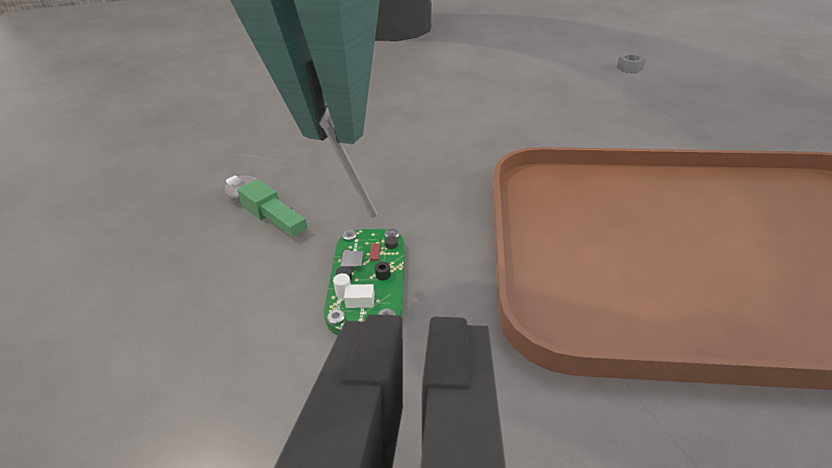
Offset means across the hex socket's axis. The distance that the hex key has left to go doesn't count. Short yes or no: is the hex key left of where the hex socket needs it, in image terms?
Yes
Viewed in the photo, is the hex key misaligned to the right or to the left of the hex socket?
Left
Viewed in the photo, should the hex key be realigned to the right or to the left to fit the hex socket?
Right
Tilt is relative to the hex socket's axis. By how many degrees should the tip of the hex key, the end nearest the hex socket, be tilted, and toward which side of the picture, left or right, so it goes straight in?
16° to the left
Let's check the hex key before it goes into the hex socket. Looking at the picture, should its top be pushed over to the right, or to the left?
Right
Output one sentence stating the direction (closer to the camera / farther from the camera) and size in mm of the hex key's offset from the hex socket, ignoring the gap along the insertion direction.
The hex key is 2.9 mm farther from the camera.
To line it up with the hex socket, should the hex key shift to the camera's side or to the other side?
the camera's side
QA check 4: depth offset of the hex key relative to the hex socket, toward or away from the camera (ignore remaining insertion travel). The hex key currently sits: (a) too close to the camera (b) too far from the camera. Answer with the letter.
b
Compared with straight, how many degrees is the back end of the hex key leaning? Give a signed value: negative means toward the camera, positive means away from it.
-2°
